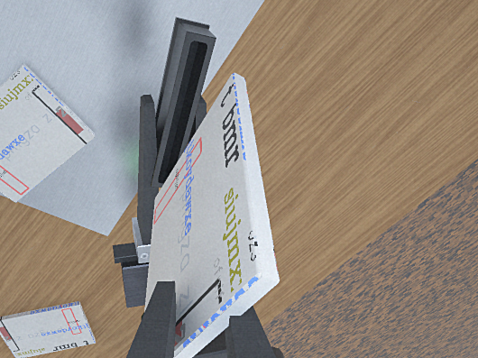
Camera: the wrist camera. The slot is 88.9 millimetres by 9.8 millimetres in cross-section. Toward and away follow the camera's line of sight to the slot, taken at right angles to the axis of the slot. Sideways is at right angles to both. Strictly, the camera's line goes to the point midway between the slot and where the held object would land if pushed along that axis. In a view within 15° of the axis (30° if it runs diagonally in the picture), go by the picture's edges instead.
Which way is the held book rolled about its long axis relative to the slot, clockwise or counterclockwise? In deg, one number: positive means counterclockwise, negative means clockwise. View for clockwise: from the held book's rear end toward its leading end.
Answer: -12
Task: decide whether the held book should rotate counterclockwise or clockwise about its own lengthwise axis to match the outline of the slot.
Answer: counterclockwise
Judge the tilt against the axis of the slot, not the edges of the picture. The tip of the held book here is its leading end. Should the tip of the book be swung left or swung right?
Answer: It should be swung left.
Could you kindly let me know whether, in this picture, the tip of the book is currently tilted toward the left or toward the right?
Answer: The tip is tilted toward the right.
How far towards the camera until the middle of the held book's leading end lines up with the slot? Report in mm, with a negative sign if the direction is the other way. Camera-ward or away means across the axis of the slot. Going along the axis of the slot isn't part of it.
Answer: -2.9
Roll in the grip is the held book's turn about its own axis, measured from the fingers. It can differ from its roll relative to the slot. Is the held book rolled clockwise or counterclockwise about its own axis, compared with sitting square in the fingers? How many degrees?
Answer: clockwise, 29°
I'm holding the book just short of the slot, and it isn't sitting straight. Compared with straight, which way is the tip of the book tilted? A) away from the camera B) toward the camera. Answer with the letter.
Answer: B
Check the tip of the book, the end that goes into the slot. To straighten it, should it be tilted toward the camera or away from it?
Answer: Away from it
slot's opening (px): (180, 120)
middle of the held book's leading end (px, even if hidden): (194, 145)
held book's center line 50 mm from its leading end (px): (194, 213)
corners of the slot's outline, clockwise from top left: (191, 39), (208, 43), (171, 184), (157, 182)
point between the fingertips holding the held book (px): (199, 297)
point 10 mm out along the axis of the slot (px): (183, 127)
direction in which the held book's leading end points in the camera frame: [0.01, -0.74, 0.67]
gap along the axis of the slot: 38.5 mm
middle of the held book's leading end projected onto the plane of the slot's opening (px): (179, 115)
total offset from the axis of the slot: 3.1 mm
